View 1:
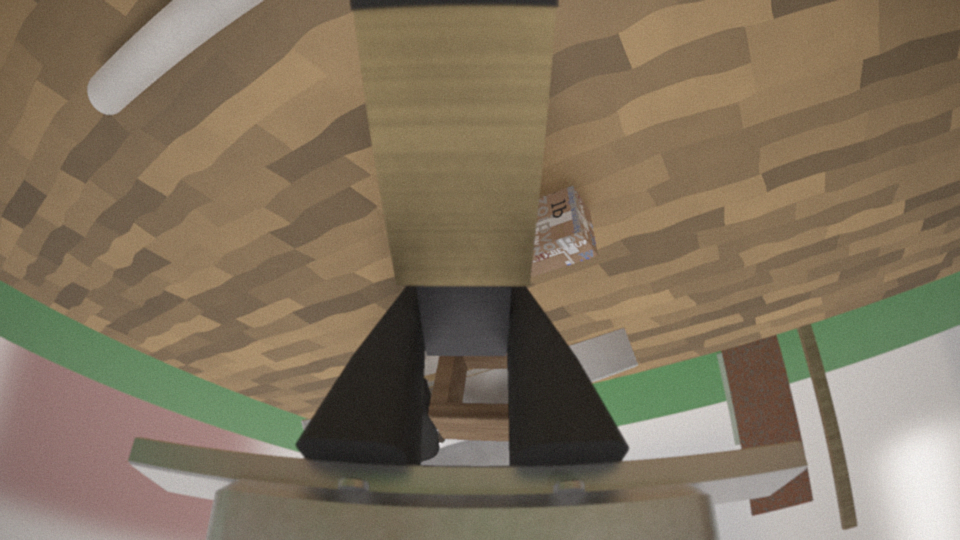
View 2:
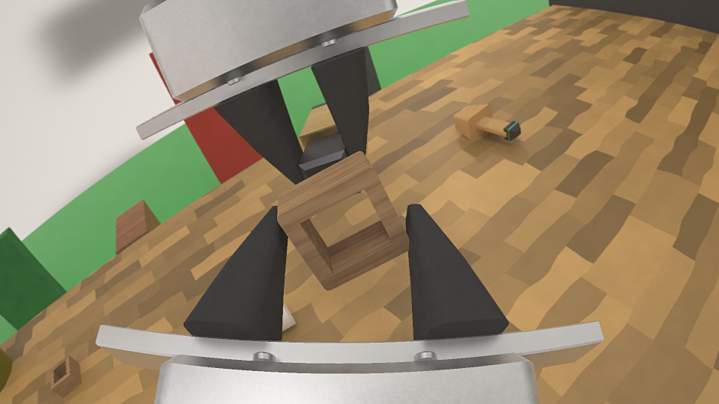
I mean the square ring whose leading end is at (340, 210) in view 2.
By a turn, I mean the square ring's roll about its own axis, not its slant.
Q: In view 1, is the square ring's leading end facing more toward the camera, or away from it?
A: Toward

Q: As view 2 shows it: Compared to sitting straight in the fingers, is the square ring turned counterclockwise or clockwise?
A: Counterclockwise

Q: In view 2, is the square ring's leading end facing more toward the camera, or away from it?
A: Away
